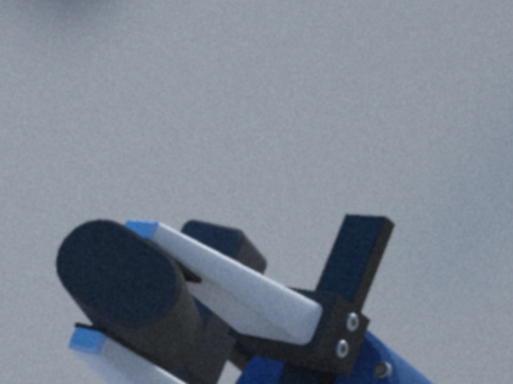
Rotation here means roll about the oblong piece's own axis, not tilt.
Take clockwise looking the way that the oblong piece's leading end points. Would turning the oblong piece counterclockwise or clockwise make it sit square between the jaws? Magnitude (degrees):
Clockwise, 12°

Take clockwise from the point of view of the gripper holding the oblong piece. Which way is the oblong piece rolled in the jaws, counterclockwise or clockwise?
Counterclockwise

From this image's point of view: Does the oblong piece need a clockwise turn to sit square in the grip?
No
